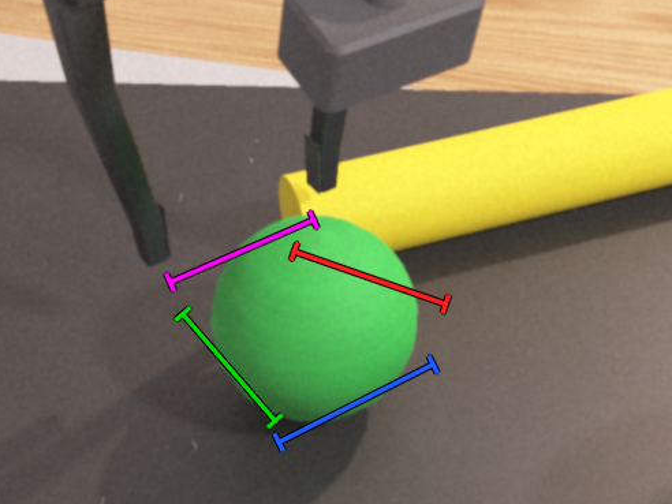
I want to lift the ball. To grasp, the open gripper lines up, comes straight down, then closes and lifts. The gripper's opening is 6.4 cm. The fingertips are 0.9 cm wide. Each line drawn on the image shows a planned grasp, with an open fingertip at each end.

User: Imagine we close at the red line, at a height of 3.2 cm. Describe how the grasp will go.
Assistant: A finger catches its edge, and pushes it aside.
